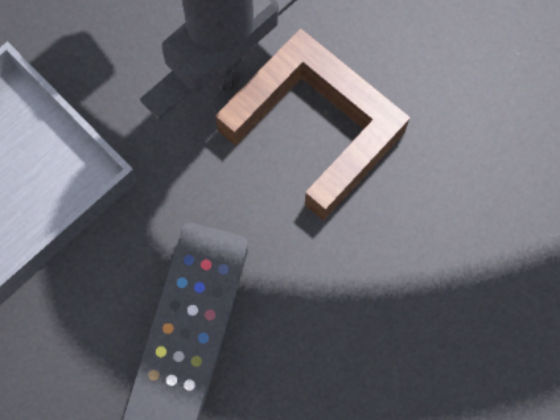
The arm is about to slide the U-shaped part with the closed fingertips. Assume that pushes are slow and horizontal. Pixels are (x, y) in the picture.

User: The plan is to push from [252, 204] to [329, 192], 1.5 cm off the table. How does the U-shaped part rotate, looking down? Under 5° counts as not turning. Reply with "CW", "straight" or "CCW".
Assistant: CCW
